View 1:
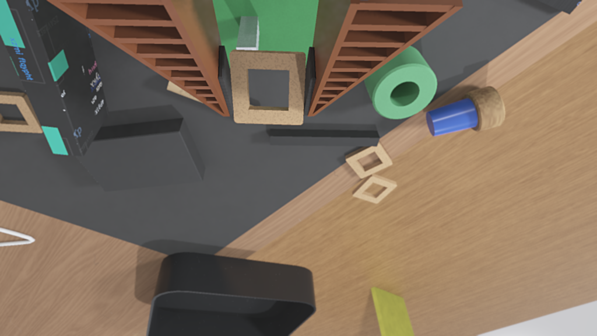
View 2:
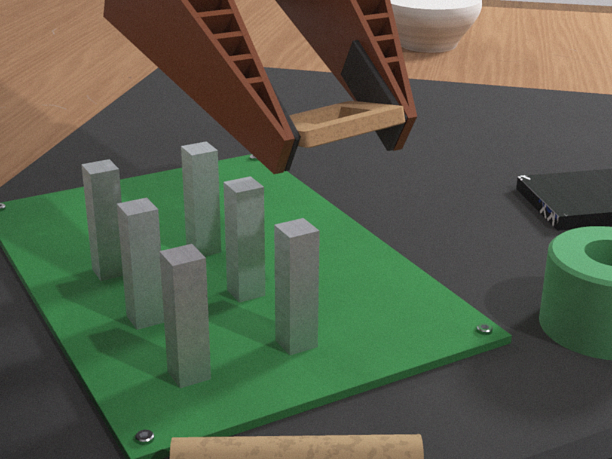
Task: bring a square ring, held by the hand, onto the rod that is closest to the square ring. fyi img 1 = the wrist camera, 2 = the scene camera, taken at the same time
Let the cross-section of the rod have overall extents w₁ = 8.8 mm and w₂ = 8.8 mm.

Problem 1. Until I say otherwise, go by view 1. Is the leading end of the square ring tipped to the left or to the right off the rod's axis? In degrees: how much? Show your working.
Leading end at (269, 87)
10 mm back along its center line: (267, 95)
If it were straight, that would be at (269, 101)
The difference has a component of 2.4 px to the left
At about 2.66 px/mm, that's 2.4 / 2.66 = 0.9 mm
Its back end leans asin(0.9 / 10) = 5° that way, so its leading end points to the right
So: Right, 5°
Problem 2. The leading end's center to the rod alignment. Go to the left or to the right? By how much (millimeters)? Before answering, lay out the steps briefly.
Leading end at (269, 87), rod at (247, 56)
Gap along the axis ≈ 25.5 mm
Pushed straight on, it lands at (269, 57)
Its miss has a component of 22.0 px to the right
Scale that way ≈ 2.21 px/mm
Offset = 22.0 / 2.21 = 10.0 mm
So: Left, 10.0 mm
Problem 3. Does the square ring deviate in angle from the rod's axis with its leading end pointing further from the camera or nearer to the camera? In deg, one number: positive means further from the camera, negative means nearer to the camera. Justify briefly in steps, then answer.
Leading end at (269, 87)
10 mm back along its center line: (267, 95)
If it were straight, that would be at (269, 101)
The difference has a component of 5.3 px nearer to the camera
At about 2.25 px/mm, that's 5.3 / 2.25 = 2.4 mm
Its back end leans asin(2.4 / 10) = 14° that way, so its leading end points further from the camera
So: +14
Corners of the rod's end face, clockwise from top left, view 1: (236, 47), (256, 47), (257, 65), (238, 65)
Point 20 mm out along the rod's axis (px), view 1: (244, 79)
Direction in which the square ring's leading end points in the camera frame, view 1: [-0.01, -0.53, 0.85]
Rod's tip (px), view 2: (296, 227)
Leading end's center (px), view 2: (331, 130)
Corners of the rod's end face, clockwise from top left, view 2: (274, 224), (303, 218), (319, 230), (289, 237)
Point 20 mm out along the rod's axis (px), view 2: (296, 157)
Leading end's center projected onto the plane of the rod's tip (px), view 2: (329, 220)
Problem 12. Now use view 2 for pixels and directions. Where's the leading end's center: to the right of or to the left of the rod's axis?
Right
